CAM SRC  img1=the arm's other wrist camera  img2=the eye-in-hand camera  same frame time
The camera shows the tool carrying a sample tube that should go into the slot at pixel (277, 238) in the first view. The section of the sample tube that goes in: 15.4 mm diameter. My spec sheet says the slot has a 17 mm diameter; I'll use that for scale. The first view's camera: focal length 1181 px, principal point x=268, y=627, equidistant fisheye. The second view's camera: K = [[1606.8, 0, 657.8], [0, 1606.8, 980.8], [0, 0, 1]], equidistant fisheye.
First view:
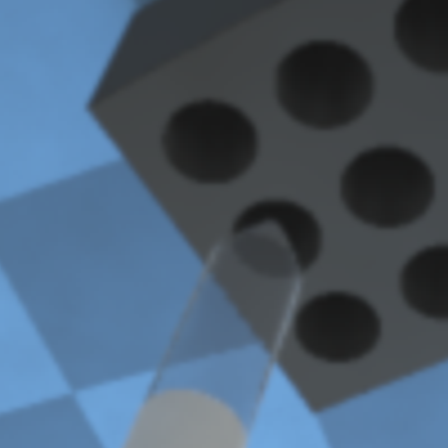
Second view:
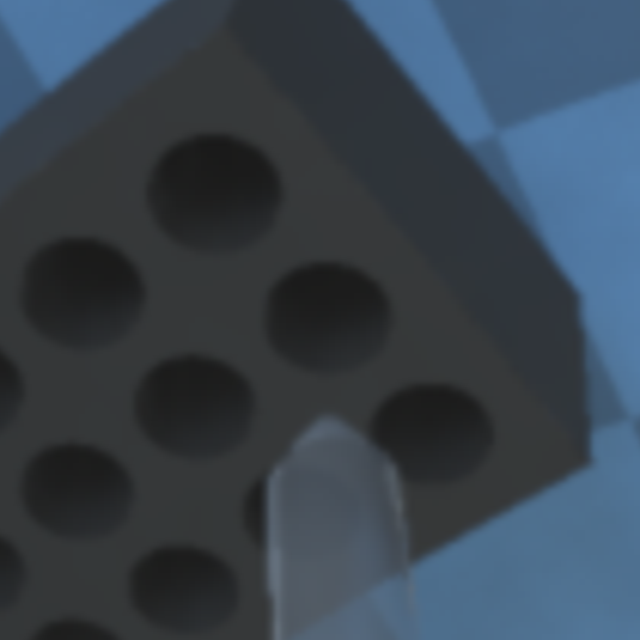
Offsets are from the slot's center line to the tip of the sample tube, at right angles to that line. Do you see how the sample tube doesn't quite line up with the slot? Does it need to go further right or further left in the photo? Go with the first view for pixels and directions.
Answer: It needs to go further right.
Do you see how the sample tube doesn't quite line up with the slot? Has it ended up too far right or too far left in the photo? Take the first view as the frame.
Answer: It's ended up too far left.
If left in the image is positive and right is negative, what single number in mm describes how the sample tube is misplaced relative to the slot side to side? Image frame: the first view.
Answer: +1 mm
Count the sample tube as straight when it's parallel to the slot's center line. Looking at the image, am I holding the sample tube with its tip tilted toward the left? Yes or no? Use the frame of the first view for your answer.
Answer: No
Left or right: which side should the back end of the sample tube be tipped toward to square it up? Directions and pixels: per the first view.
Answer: Right
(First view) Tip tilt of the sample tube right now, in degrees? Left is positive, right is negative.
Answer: -7°
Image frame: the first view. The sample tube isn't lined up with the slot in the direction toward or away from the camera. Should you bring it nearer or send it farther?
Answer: Farther
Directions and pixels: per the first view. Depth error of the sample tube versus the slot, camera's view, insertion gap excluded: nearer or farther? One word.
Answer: nearer
